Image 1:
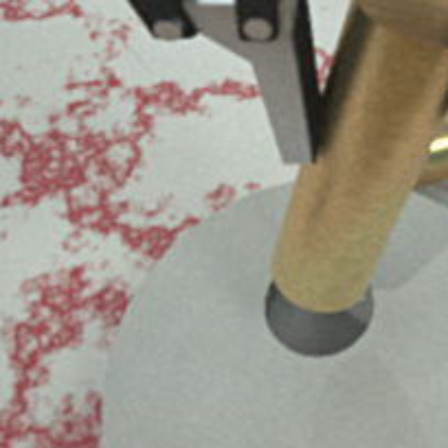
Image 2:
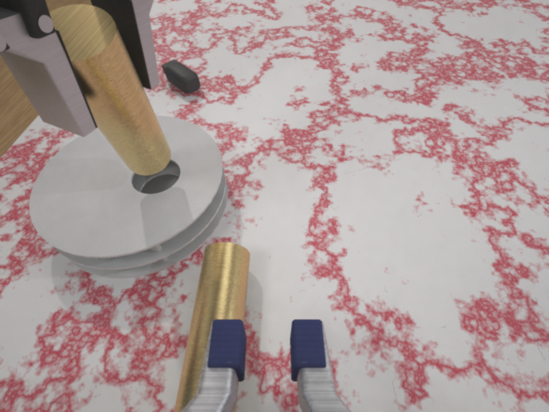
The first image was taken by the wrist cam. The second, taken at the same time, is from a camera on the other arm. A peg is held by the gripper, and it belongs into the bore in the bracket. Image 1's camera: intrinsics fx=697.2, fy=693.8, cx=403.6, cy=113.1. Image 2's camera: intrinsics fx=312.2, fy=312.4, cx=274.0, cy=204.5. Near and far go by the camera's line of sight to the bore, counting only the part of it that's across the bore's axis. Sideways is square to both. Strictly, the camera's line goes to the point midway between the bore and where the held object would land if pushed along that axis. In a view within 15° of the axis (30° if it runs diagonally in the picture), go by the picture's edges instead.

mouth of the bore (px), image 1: (319, 302)
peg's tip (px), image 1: (320, 269)
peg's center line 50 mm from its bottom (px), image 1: (371, 135)
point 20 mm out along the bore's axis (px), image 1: (320, 271)
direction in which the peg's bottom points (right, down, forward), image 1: [-0.30, 0.74, 0.60]
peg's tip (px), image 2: (148, 155)
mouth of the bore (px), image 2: (155, 175)
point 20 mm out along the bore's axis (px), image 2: (145, 152)
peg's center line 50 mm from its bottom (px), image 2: (115, 99)
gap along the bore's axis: 18.4 mm
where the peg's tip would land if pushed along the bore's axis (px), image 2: (157, 175)
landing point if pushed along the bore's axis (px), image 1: (320, 297)
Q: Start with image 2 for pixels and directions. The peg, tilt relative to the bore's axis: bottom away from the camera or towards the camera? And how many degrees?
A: away, 16 degrees
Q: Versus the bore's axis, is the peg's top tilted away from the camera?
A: no
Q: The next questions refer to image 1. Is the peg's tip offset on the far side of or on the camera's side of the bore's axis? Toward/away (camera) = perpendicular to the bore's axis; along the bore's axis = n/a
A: far side
